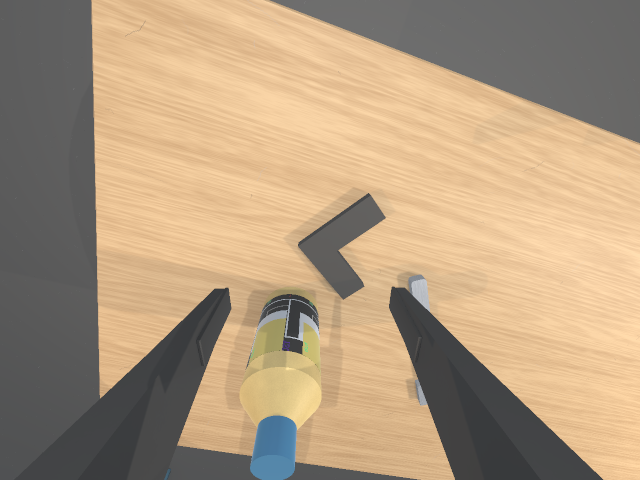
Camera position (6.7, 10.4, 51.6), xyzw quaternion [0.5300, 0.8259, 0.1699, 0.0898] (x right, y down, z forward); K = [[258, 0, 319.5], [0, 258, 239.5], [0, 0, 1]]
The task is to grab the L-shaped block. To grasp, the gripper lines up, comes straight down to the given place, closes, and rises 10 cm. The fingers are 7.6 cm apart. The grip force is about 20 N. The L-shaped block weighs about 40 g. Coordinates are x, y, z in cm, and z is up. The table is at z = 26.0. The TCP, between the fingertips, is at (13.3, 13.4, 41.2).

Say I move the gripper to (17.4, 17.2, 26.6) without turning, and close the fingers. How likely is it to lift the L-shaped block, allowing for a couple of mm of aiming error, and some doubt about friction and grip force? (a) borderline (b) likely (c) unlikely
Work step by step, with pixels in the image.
Open fingertips: (292, 260) and (362, 259)
Their height above the table: 0.6 cm
Way in: clear.
The fingers overlap it by 0.5 cm from their tips.
Width at the pads: 4.4 cm
Once gripped, the pads press on it about 10° from head-on.
Weight: about 40 g
Center of mass: (340, 247), 2.0 cm horizontally from the middle of where it's gripped
The pads can hold that.
Answer: b

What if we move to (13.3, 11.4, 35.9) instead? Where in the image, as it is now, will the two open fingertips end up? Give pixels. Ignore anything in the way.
(225, 240) and (342, 240)

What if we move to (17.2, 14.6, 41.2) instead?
(230, 363) and (372, 361)

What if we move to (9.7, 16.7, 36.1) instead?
(322, 225) and (440, 226)

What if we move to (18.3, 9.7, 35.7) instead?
(181, 289) and (288, 289)
